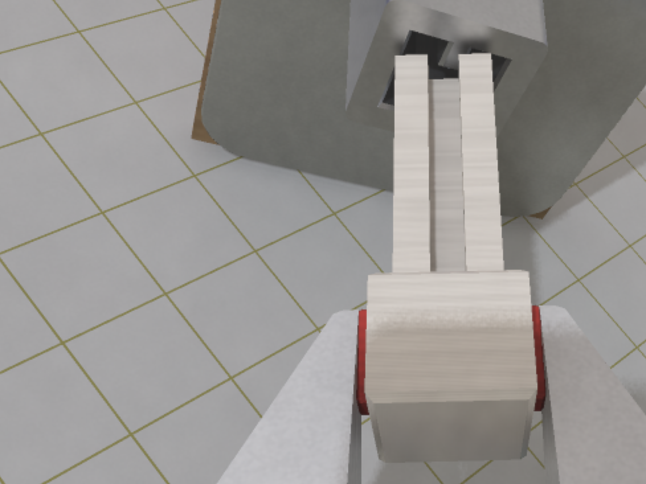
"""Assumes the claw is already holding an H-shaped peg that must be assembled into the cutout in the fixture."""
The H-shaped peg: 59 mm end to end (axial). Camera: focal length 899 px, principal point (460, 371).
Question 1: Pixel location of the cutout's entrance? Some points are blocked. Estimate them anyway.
(442, 83)

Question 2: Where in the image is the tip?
(443, 90)

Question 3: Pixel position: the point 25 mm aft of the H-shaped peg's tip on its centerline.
(447, 217)

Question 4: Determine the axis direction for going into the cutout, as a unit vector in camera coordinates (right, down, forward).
[-0.03, -0.88, 0.47]

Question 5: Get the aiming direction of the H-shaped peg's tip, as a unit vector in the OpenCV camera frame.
[-0.03, -0.88, 0.47]

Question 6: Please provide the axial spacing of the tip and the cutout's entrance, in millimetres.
1.8

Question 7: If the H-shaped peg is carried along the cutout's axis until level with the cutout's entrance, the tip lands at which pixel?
(443, 82)

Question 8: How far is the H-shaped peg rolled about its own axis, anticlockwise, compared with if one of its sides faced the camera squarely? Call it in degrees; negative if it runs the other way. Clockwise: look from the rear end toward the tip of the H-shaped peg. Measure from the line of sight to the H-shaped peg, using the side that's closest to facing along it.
0

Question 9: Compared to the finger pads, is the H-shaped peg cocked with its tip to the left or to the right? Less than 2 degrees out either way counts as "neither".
neither

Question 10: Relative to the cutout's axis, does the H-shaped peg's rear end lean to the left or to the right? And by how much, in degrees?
0 degrees

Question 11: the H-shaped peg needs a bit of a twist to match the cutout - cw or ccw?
cw

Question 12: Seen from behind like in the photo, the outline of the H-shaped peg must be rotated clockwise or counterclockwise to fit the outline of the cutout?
clockwise
